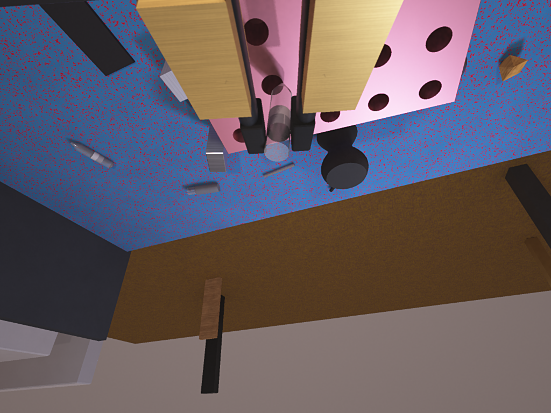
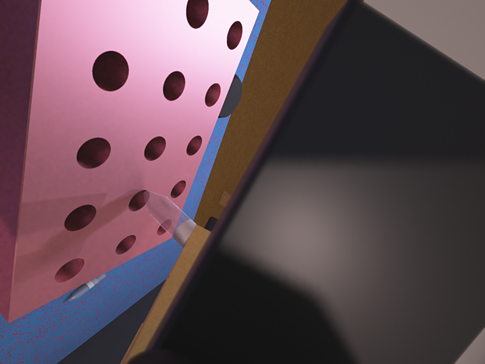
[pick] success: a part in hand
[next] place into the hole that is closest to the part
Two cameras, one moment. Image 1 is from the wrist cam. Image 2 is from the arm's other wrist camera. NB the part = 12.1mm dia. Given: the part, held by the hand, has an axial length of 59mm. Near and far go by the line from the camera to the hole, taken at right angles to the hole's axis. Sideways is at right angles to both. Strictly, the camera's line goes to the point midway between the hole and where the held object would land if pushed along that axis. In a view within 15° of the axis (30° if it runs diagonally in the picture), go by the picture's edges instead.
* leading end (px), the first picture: [282, 85]
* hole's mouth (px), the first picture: [272, 85]
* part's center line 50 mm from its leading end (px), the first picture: [277, 140]
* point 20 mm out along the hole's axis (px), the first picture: [273, 105]
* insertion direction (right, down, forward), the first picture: [-0.03, -0.81, 0.58]
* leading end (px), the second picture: [145, 192]
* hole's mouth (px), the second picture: [139, 200]
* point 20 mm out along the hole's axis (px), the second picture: [166, 221]
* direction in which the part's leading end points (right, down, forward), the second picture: [-0.74, -0.59, 0.33]
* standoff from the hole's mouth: 1.8 mm
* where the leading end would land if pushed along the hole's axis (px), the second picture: [143, 191]
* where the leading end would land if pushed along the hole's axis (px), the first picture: [282, 83]
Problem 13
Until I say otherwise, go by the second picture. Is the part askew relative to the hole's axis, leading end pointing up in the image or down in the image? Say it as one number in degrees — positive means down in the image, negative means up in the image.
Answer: -6
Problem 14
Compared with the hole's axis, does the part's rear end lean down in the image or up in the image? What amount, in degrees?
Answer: down, 6 deg
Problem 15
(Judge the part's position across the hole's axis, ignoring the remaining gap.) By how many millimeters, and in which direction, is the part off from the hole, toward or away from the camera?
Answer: 3.3 mm toward the camera
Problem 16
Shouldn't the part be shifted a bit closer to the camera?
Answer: No
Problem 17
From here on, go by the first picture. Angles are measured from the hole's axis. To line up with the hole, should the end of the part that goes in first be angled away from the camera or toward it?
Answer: toward
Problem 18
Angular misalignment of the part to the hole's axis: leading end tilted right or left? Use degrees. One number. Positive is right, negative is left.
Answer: 5
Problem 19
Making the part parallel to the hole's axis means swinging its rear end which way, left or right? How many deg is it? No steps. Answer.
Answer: right, 5 deg
